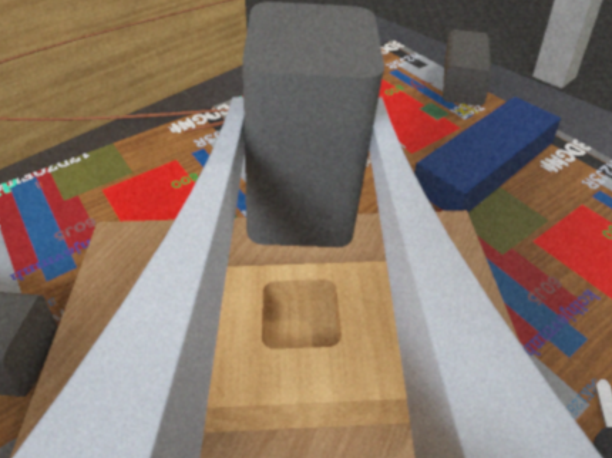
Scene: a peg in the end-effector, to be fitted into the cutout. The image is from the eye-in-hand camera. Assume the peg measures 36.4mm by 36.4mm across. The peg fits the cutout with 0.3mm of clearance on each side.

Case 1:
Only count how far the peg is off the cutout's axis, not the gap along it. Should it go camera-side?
No.
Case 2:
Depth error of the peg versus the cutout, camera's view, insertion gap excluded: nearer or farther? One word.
nearer
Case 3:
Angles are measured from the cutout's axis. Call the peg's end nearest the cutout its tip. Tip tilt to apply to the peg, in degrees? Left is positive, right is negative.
-3.0°
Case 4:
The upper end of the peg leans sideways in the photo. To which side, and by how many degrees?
Right, 3.0°
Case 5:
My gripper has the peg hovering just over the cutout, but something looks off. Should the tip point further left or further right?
Further right.
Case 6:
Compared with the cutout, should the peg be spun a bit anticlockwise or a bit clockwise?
anticlockwise
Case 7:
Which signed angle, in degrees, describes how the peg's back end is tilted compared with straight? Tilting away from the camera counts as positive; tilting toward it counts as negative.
-4.7°
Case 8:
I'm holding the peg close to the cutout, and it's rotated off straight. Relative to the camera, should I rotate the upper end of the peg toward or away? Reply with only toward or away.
away
